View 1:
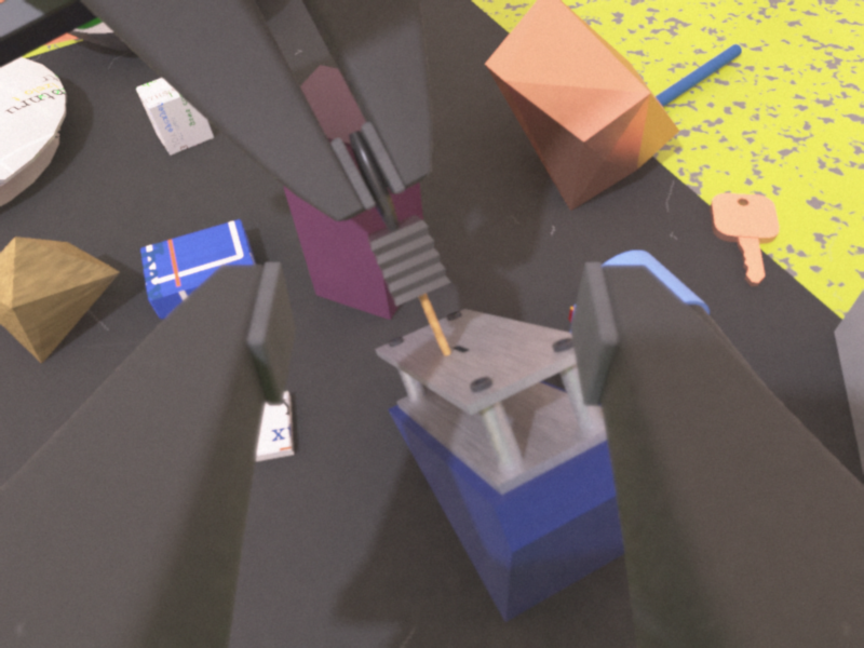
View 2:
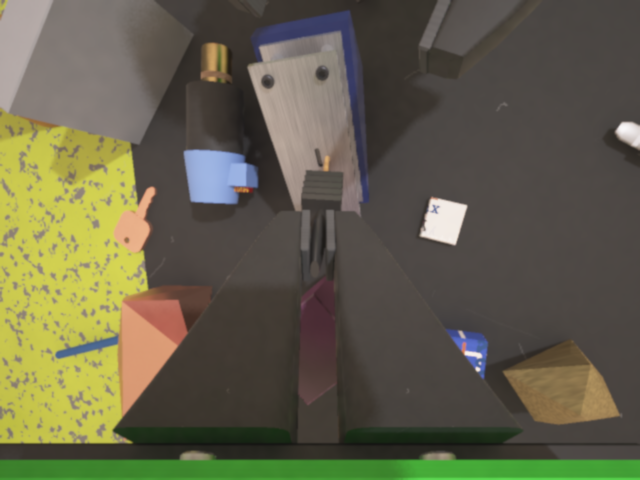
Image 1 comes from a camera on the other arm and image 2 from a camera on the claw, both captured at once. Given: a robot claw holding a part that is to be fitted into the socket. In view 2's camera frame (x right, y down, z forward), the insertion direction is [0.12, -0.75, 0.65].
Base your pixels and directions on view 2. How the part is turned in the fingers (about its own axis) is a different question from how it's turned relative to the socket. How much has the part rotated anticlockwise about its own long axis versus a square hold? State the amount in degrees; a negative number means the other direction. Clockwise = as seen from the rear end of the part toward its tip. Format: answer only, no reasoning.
0

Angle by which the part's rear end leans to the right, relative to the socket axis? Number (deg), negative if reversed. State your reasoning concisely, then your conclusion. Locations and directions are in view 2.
Tip at [327, 164]
50 mm back along its center line: [316, 256]
If it were straight, that would be at [311, 262]
The difference has a component of 3.6 px to the right
At about 3.26 px/mm, that's 3.6 / 3.26 = 1.1 mm
Its rear end leans asin(1.1 / 50) = 1° that way, so its tip points to the left
So: +1

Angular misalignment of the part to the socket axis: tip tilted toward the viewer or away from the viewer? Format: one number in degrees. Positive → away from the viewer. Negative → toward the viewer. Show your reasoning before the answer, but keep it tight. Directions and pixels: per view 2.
If it were straight, the part would be seen about 37° from end-on
It's seen about 33° from end-on
Its rear end leans 37 - 33 = 4° toward the viewer, so its tip points away from the viewer
So: +4

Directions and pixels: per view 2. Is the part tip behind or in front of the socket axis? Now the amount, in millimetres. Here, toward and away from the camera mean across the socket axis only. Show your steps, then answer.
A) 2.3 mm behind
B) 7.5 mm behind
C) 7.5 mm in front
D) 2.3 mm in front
View 2: tip at [327, 164], socket at [318, 157]
View 1: tip at [445, 350], socket at [460, 349]
Let g be the gap along the axis, d the offset away from view 2's camera, and s the offset to the right in view 2
s ≈ 3.7 mm
In view 2 it looks 2.0 mm out along the axis: 0.59 g + 0.81 d - 0.02 s = 2.0
In view 1 it looks 1.0 mm out along the axis: 0.97 g + 0.25 d + 0.02 s = 1.0
Solving: g = 0.4 mm, d = 2.3 mm
So: A

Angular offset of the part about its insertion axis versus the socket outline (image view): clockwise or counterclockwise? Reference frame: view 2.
clockwise

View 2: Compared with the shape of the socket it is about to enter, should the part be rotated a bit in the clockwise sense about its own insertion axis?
No
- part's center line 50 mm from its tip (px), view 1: [363, 155]
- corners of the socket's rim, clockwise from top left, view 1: [451, 348], [458, 345], [470, 349], [463, 353]
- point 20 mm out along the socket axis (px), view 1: [431, 272]
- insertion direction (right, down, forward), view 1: [0.35, 0.91, 0.20]
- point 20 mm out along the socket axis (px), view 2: [312, 190]
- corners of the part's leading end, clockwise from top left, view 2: [325, 155], [329, 156], [328, 173], [324, 173]
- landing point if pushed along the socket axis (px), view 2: [327, 164]
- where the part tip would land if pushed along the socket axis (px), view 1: [446, 351]

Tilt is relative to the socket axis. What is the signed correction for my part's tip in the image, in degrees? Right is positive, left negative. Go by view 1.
-2°

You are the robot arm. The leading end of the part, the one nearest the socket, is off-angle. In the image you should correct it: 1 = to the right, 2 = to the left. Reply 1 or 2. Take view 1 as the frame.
2

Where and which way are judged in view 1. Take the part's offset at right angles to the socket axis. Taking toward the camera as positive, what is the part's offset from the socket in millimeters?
-2.6 mm
